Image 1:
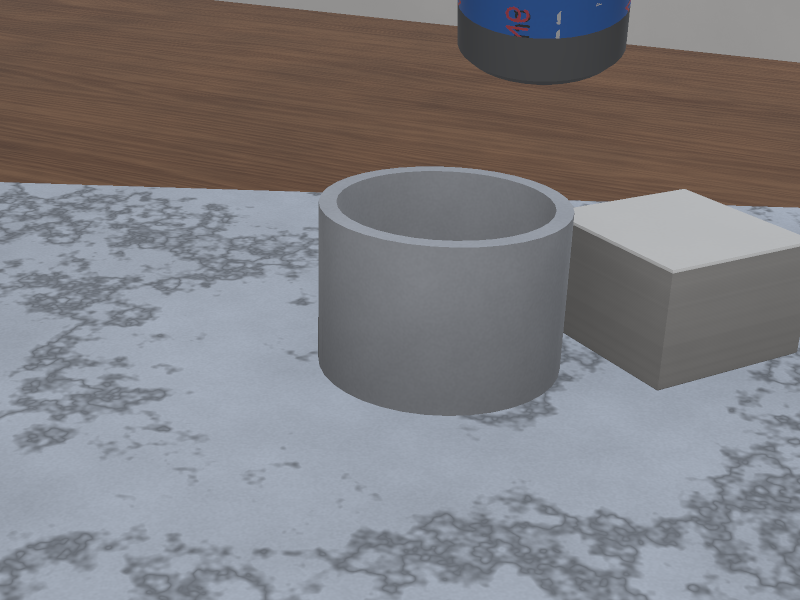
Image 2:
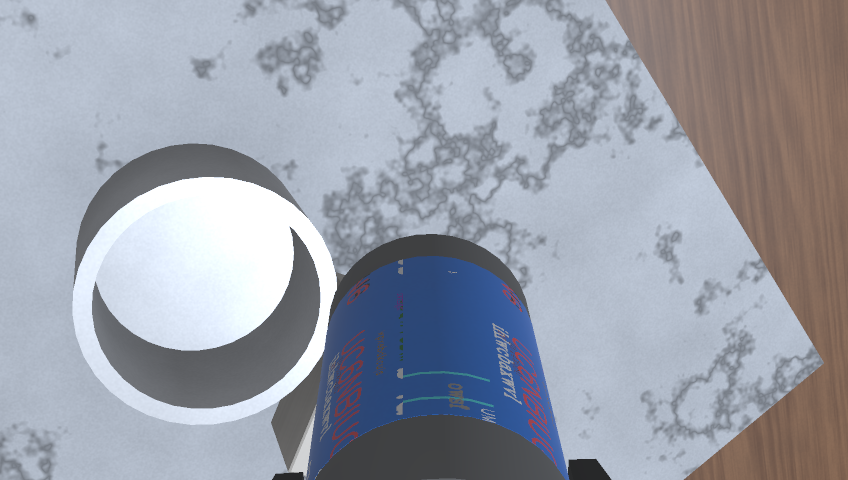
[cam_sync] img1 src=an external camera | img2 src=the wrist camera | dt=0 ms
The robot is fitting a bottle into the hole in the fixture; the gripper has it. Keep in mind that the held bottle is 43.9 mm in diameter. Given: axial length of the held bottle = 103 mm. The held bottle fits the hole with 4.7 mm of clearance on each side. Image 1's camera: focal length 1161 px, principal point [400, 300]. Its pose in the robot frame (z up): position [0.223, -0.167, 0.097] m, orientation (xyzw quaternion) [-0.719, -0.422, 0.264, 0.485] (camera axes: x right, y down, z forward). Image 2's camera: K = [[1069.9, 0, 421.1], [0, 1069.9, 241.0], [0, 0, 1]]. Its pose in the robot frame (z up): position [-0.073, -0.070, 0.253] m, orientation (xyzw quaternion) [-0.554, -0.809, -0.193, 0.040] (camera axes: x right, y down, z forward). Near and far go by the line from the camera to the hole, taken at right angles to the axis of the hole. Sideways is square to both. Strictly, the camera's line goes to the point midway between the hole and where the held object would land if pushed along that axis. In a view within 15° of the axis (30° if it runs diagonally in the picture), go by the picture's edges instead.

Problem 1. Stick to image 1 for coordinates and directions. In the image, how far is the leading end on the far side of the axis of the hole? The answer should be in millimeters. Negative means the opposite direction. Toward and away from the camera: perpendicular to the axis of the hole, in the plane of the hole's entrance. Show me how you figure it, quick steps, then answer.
Image 1: leading end at [540, 47], hole at [446, 202]
Image 2: leading end at [428, 322], hole at [209, 304]
Let g be the gap along the axis, d the offset away from image 1's camera, and s the offset to the right in image 1
s ≈ 21.3 mm
In image 1 it looks 41.7 mm out along the axis: 0.95 g + 0.31 d - 0.01 s = 41.7
In image 2 it looks 44.4 mm across the axis (right is positive): 0.95 d + 0.32 s = 44.4
Solving: g = 31.2 mm, d = 39.6 mm
Final answer: +39.6
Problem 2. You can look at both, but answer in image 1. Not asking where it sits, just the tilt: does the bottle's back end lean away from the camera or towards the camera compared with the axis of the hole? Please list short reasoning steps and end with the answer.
Leading end at [540, 47]
10 mm back along its center line: [542, 12]
If it were straight, that would be at [543, 8]
The difference has a component of 1.8 px towards the camera
At about 0.62 px/mm, that's 1.8 / 0.62 = 2.9 mm
Its back end leans asin(2.9 / 10) = 17° that way, so its leading end points away from the camera
Final answer: towards
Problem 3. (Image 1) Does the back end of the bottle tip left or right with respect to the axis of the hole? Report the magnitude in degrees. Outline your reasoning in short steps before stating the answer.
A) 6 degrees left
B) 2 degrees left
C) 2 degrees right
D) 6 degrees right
Leading end at [540, 47]
10 mm back along its center line: [542, 12]
If it were straight, that would be at [543, 8]
The difference has a component of 1.3 px left
At about 3.89 px/mm, that's 1.3 / 3.89 = 0.3 mm
Its back end leans asin(0.3 / 10) = 2° that way, so its leading end points right
Final answer: B
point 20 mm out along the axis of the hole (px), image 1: [450, 122]
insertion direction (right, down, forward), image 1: [-0.03, 0.92, 0.39]
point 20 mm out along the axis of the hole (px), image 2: [218, 334]
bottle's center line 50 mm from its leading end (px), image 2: [435, 451]
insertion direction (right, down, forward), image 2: [-0.28, -0.27, 0.92]
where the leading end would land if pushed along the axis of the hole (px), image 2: [393, 279]
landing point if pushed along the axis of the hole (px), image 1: [532, 162]
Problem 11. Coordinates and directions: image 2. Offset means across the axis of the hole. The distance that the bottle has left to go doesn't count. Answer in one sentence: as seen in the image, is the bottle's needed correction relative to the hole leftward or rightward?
Its needed correction is leftward.
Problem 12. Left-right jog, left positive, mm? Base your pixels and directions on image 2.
41.4 mm
